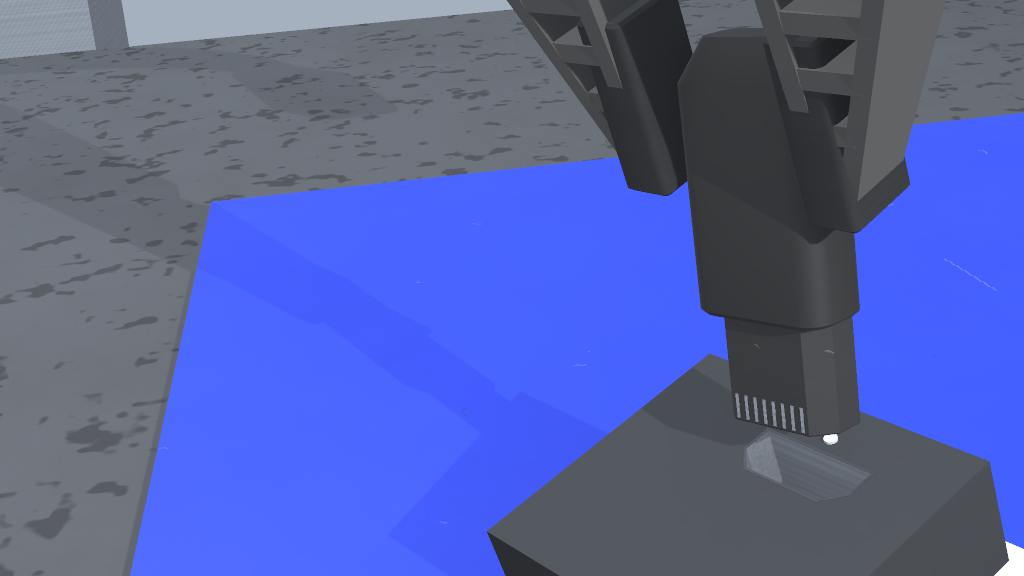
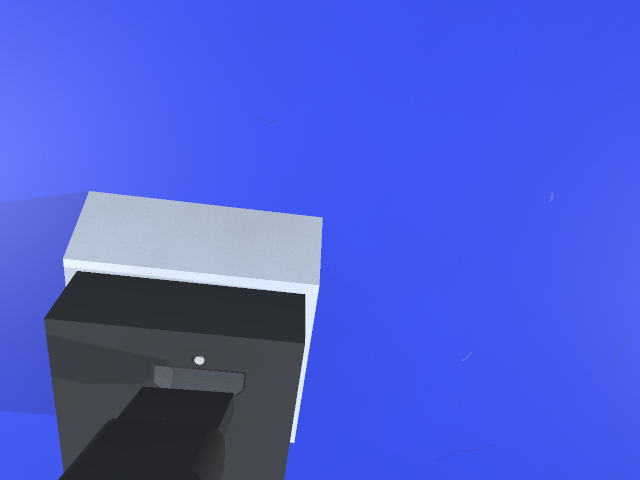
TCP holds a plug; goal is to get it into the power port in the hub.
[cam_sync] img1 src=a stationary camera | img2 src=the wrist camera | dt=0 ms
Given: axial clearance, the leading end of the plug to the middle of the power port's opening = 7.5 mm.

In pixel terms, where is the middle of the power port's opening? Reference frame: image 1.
[799, 467]
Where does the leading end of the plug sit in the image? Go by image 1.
[788, 419]
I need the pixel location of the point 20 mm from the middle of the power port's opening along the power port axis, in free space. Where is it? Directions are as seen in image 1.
[767, 351]
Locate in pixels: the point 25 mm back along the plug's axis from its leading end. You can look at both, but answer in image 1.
[772, 242]
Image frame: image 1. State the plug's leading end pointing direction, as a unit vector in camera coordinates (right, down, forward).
[0.13, 0.96, 0.26]
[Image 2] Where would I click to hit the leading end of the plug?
[188, 405]
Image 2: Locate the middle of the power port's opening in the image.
[198, 383]
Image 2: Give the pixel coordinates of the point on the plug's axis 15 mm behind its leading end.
[164, 447]
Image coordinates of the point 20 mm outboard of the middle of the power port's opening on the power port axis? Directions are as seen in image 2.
[179, 460]
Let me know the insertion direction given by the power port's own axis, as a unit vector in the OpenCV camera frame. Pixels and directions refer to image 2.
[-0.02, -0.48, 0.88]
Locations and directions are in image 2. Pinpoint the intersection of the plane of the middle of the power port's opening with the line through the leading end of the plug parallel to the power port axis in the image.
[195, 379]
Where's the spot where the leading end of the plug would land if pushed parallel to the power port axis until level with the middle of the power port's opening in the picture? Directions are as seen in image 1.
[800, 461]
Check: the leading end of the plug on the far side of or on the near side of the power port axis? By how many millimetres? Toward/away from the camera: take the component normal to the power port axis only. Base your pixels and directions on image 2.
near side, 0.8 mm
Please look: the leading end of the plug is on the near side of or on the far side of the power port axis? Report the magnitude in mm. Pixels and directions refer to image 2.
near side, 0.8 mm
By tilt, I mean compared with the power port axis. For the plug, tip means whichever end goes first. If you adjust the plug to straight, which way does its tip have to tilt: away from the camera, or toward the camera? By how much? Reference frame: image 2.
Toward the camera, 16 degrees
